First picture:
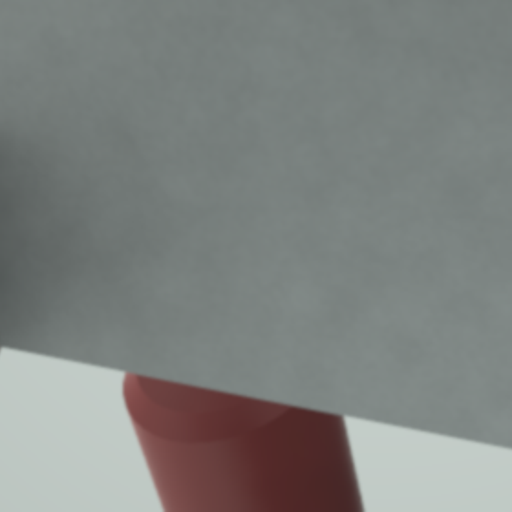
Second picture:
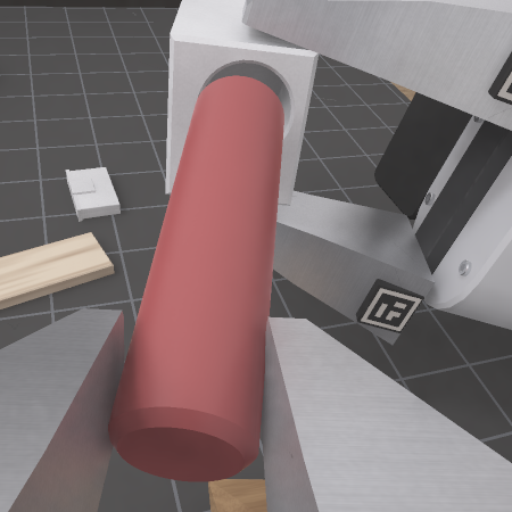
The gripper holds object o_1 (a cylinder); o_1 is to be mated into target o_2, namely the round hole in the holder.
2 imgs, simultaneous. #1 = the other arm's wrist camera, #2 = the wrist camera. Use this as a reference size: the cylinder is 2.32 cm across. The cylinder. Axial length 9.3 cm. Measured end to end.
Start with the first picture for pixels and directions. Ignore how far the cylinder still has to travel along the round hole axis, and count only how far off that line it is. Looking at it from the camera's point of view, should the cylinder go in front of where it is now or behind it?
front

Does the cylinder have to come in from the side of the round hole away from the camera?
Yes

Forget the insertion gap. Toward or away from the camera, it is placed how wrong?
Too far away from the camera

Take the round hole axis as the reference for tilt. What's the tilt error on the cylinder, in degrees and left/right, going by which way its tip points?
13° left

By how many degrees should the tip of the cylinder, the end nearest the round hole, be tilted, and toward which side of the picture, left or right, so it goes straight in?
13° to the right

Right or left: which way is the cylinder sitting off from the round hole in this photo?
left

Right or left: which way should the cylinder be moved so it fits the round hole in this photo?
right

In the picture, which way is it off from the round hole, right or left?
left
